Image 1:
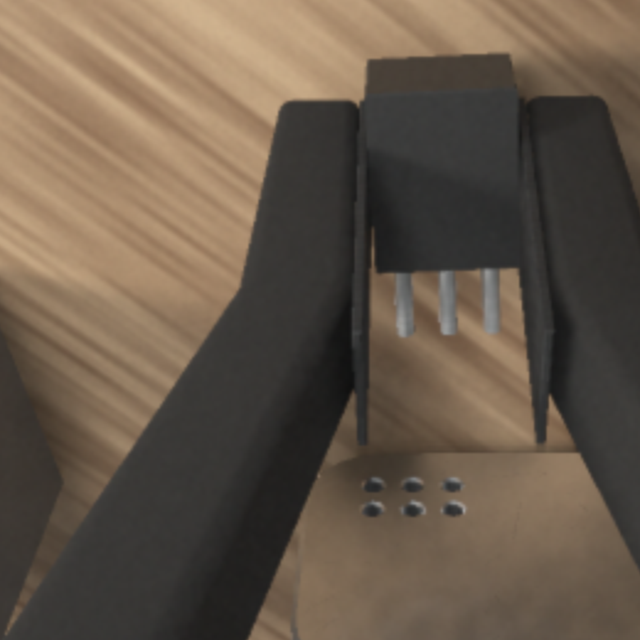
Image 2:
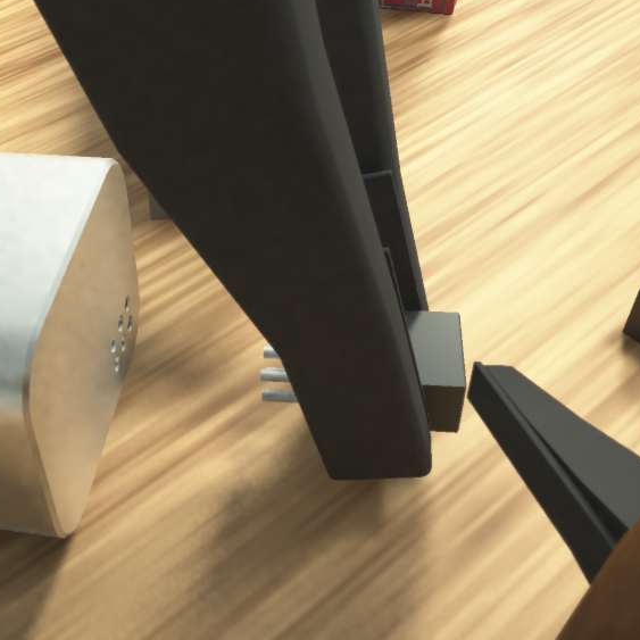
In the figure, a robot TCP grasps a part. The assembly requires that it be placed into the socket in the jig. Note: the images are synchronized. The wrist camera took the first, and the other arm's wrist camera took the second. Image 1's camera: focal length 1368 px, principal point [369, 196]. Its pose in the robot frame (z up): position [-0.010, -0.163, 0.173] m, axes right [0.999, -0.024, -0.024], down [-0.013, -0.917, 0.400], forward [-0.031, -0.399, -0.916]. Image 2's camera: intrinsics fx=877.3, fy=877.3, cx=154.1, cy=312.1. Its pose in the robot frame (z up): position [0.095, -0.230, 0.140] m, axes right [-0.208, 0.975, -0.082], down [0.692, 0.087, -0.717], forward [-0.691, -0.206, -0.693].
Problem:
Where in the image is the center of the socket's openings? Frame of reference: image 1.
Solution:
[412, 496]

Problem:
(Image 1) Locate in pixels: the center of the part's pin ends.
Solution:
[448, 319]

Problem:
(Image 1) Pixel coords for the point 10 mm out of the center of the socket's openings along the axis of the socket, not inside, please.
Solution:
[411, 430]

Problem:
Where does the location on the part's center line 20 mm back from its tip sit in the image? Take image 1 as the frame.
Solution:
[442, 167]

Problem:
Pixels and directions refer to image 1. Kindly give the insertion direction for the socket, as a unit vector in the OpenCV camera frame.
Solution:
[0.02, 0.92, 0.40]

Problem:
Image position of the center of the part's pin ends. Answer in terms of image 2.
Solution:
[264, 362]

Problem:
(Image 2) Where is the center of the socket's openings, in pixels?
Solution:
[122, 333]

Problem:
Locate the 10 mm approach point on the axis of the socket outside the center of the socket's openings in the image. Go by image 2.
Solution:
[176, 338]

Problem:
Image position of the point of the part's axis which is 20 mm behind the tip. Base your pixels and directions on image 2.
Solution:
[386, 368]

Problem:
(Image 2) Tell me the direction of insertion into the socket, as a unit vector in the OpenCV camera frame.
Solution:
[-0.97, -0.09, 0.21]

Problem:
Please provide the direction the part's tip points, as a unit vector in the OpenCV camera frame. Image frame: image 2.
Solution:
[-0.98, -0.04, 0.21]

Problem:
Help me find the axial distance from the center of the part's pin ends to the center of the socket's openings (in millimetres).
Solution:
26.1

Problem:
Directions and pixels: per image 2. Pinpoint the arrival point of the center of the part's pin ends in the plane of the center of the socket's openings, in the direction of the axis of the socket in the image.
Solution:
[115, 347]

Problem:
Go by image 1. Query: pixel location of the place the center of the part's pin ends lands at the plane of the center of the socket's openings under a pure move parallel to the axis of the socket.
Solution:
[448, 500]

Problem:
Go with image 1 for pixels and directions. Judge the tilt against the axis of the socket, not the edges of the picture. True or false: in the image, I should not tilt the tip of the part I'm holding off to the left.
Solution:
False

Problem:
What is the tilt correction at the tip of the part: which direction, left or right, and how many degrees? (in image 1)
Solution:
Left, 1.8°

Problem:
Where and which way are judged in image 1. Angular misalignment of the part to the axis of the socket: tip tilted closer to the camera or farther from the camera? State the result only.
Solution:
farther

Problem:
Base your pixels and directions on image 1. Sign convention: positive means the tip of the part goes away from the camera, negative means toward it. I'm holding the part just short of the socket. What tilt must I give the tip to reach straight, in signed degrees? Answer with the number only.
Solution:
-2.5

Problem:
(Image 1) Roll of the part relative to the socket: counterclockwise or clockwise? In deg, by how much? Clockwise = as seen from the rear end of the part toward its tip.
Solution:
0.1° counterclockwise

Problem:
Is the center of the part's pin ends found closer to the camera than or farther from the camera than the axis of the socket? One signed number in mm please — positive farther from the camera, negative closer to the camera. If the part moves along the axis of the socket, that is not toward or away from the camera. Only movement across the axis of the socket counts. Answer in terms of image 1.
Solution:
-0.8

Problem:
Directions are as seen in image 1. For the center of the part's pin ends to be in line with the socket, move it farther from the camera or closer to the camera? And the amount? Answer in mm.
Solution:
0.8 mm farther

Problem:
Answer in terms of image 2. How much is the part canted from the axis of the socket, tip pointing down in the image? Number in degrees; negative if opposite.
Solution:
+3.0

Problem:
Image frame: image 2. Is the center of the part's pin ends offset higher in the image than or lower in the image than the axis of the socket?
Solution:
lower

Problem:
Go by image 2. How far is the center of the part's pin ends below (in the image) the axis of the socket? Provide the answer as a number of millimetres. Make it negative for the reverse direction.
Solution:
+2.7
